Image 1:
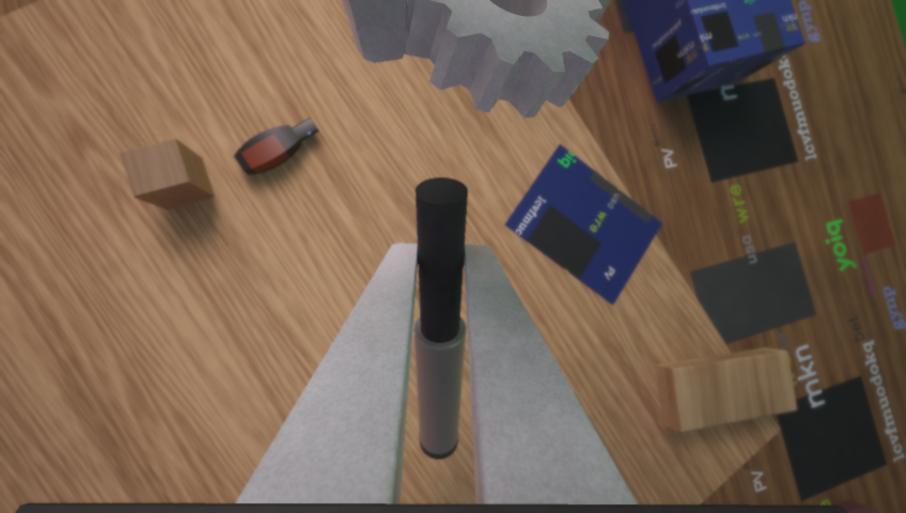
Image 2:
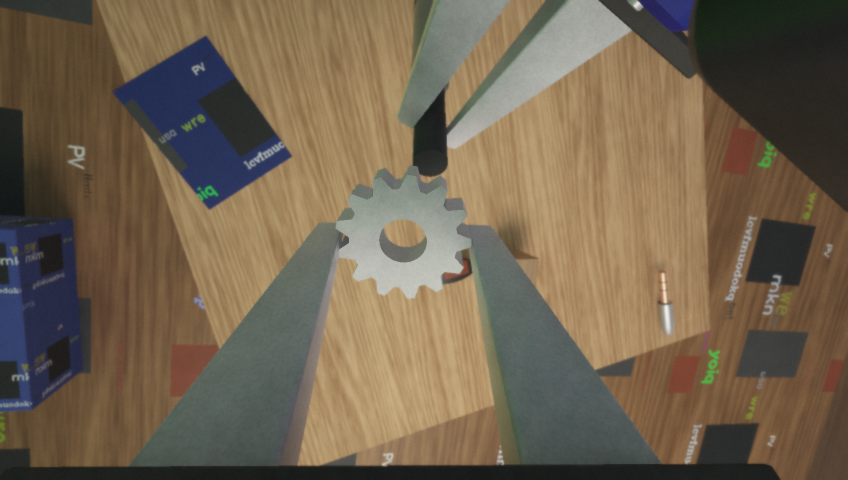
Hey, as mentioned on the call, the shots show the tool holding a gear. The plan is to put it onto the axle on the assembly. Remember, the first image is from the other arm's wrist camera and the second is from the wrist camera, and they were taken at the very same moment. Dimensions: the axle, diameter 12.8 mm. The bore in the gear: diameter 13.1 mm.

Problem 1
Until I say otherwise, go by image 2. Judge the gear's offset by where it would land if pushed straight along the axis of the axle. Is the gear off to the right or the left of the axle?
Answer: It's off to the left.
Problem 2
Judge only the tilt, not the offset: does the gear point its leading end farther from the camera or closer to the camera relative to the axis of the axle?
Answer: Farther
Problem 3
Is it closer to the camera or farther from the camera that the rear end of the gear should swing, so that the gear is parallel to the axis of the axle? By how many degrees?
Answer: Farther, 29°
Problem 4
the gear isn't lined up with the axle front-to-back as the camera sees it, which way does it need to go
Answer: back, away from the camera
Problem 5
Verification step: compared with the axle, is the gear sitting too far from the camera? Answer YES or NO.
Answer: NO
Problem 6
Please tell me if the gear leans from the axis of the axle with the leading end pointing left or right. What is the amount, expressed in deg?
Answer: Right, 2°
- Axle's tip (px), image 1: (441, 190)
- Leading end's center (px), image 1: (489, 41)
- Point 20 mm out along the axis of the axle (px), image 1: (442, 106)
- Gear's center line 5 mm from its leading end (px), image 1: (500, 16)
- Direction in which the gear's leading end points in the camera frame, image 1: [-0.28, 0.41, 0.87]
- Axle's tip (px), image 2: (430, 163)
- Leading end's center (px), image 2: (405, 227)
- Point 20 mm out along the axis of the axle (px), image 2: (430, 206)
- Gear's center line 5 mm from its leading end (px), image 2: (404, 234)
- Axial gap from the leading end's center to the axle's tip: 32.4 mm
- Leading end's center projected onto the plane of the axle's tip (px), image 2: (408, 153)
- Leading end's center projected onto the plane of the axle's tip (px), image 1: (478, 190)
